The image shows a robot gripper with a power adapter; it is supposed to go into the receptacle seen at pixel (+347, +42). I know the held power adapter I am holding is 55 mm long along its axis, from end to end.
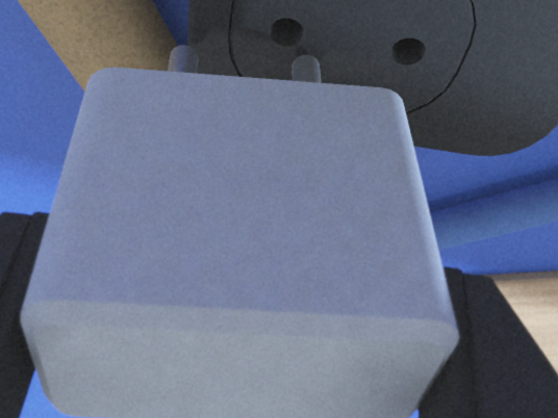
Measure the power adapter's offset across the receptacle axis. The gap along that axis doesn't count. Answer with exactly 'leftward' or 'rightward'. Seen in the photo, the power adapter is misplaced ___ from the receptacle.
leftward
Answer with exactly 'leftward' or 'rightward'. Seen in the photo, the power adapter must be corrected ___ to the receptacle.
rightward
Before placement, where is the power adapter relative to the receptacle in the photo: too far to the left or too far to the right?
It's too far to the left.
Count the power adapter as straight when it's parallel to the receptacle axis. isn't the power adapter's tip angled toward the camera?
no
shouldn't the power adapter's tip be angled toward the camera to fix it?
yes
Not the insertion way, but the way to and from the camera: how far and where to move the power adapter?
3.4 mm closer to the camera
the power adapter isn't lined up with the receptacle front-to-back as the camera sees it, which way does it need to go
forward, toward the camera
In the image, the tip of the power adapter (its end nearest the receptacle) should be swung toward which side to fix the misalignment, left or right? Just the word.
right
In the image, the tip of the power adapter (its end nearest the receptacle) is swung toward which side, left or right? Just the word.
left
